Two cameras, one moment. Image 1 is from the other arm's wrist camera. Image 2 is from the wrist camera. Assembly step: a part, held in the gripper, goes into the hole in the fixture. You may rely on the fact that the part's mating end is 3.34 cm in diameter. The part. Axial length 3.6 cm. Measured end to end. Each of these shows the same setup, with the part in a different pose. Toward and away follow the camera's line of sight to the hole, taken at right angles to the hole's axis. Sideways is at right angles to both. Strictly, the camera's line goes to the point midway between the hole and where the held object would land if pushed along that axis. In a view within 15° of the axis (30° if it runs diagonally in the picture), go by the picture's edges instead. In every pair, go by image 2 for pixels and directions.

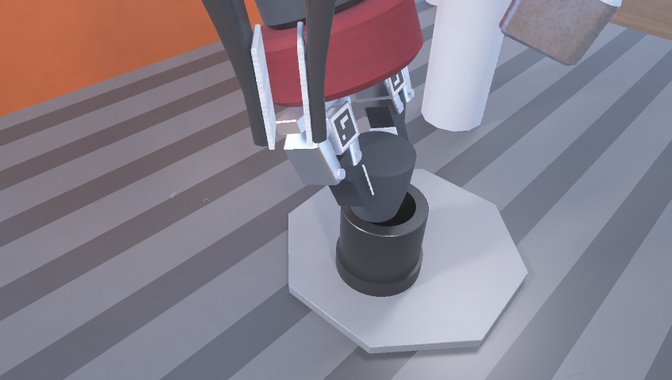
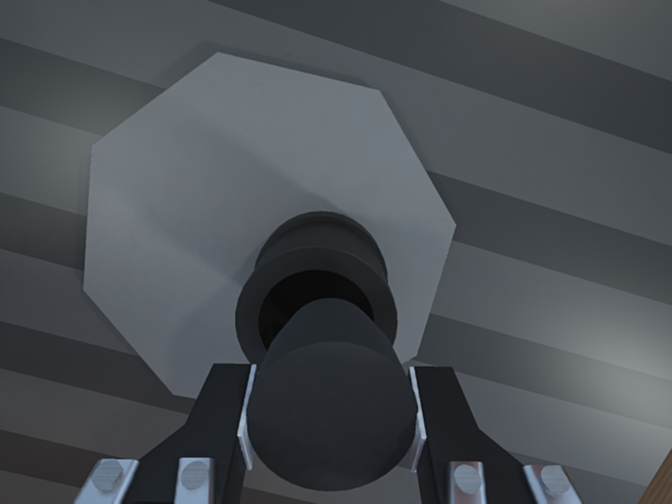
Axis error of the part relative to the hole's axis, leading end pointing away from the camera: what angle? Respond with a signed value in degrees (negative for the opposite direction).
1
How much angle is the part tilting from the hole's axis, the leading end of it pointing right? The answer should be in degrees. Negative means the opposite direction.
-1
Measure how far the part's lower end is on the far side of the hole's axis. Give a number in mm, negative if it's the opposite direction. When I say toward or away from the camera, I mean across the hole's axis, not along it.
4.1
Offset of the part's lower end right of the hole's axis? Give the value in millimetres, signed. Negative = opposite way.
4.2
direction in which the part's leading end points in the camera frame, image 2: [-0.03, -0.24, 0.97]

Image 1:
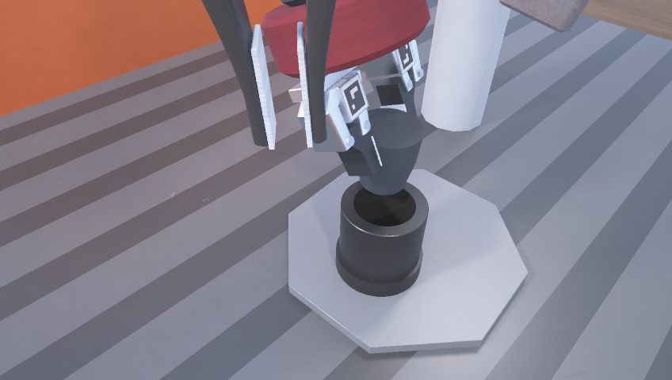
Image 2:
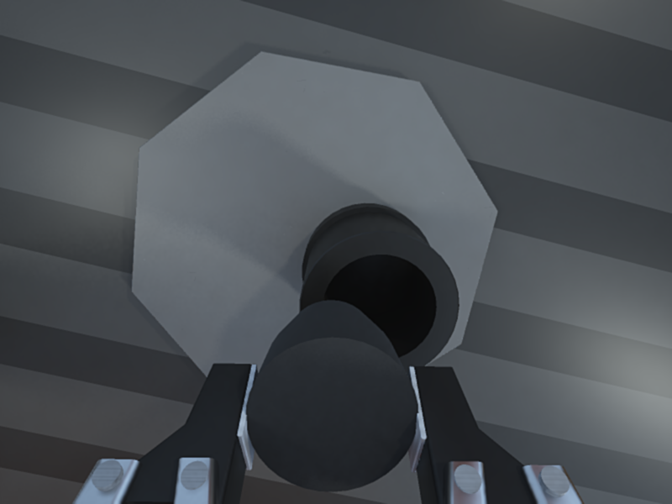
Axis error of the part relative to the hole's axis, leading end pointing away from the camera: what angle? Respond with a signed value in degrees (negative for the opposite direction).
2
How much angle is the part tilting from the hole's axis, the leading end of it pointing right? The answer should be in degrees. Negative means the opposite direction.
-1
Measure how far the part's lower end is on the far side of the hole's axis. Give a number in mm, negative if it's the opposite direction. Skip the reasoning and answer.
6.9
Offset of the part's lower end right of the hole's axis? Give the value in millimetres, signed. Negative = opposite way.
-15.5
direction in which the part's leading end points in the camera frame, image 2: [-0.02, -0.21, 0.98]

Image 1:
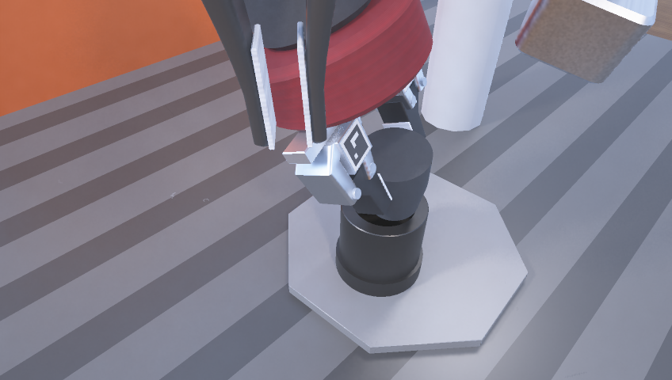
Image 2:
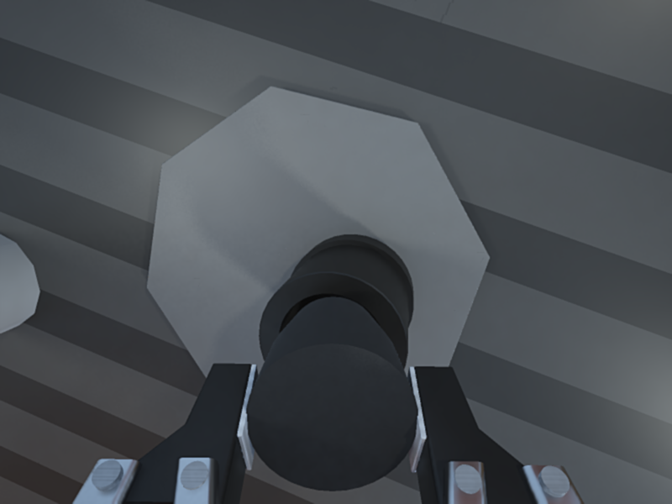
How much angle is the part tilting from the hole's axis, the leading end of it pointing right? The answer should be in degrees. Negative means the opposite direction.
-10
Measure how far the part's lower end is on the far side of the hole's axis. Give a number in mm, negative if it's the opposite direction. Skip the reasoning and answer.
-5.8
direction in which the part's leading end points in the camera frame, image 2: [0.00, -0.26, 0.96]

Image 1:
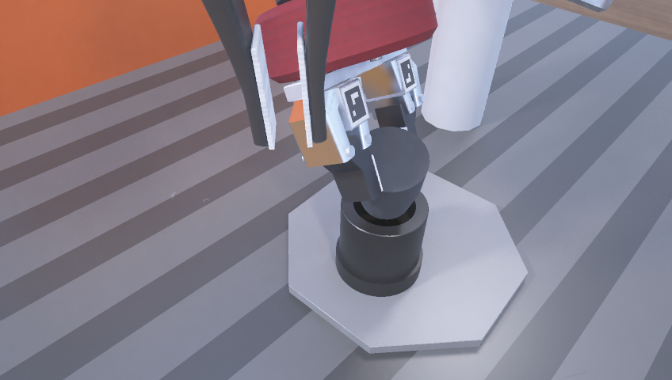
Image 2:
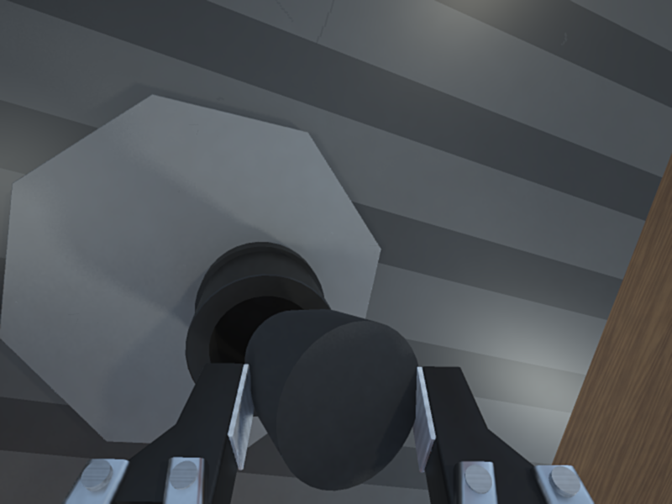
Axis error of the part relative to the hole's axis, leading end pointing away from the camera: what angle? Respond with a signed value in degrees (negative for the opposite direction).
4
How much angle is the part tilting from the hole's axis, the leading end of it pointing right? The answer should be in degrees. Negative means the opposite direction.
-18
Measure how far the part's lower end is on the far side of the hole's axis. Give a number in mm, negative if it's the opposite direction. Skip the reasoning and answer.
-1.6
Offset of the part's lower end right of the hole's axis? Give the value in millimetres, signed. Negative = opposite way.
6.5
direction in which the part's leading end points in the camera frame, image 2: [-0.49, -0.06, 0.87]
